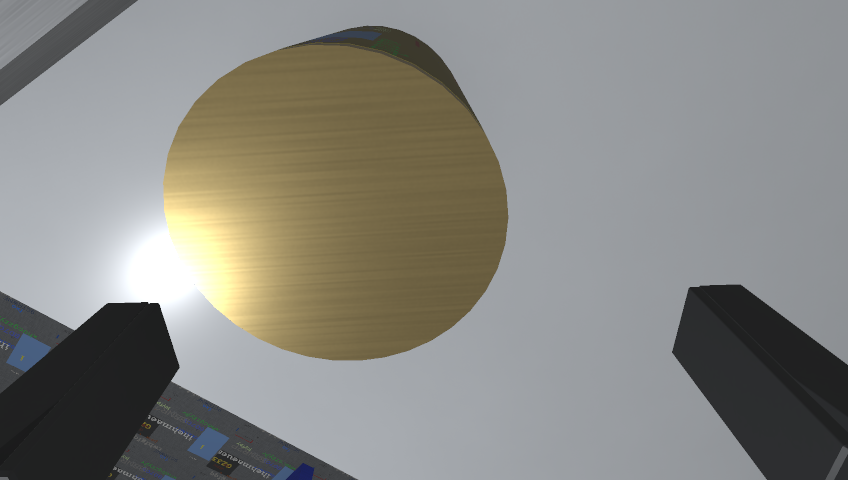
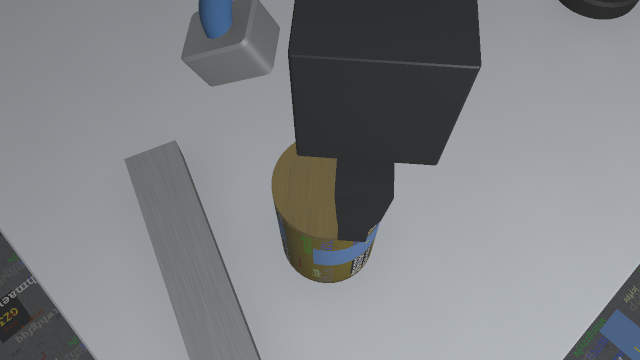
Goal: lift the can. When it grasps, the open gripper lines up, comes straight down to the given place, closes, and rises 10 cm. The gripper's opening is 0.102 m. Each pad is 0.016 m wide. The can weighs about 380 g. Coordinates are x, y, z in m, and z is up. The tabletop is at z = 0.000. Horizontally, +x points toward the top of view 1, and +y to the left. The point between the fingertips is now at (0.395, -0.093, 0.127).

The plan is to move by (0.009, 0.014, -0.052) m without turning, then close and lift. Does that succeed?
Yes.
